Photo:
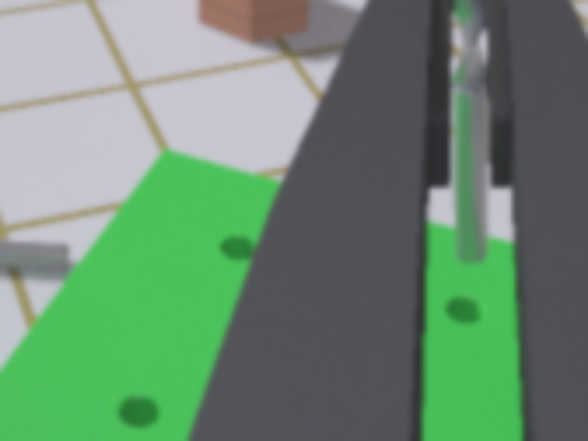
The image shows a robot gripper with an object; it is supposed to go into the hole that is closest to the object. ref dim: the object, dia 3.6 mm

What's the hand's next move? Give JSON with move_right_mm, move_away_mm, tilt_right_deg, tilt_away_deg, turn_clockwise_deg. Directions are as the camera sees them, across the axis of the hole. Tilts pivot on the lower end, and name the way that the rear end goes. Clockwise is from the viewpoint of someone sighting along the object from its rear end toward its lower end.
{"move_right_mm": 0.3, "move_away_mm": -2.7, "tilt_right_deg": 7, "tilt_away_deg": 0, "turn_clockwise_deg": 0}
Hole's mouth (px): (465, 309)
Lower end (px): (471, 255)
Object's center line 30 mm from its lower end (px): (469, 22)
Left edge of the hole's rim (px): (446, 306)
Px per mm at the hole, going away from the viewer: 6.2
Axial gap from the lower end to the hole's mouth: 5.8 mm
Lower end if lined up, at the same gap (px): (471, 272)
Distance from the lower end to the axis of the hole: 2.7 mm
